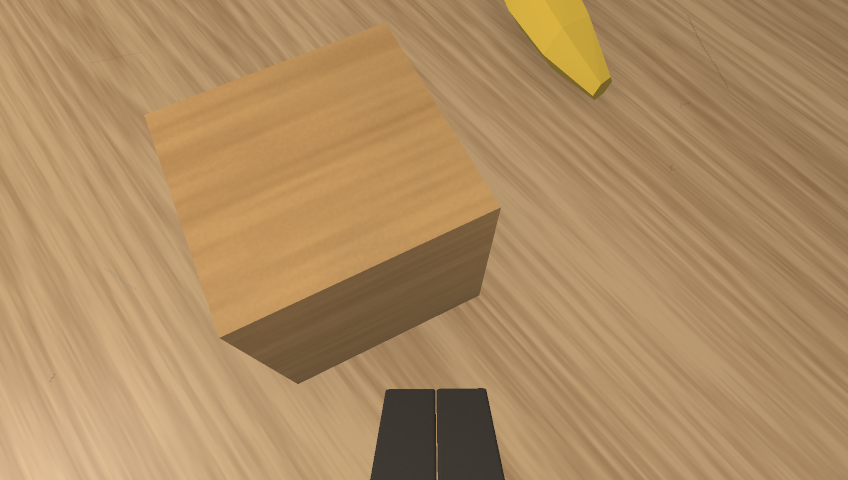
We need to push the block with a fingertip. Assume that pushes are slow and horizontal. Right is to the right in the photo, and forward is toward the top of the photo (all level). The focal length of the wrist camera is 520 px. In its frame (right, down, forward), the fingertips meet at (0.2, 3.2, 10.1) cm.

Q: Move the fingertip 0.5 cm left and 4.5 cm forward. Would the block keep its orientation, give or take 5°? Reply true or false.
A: false

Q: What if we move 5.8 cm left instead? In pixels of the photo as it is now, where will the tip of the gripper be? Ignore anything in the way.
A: (142, 406)

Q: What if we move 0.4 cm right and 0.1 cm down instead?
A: (458, 406)

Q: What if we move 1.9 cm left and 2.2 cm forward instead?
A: (344, 299)

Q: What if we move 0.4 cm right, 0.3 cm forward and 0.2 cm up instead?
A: (454, 388)

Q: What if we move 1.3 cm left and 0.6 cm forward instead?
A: (372, 375)

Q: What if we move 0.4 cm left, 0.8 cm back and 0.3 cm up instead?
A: (416, 448)
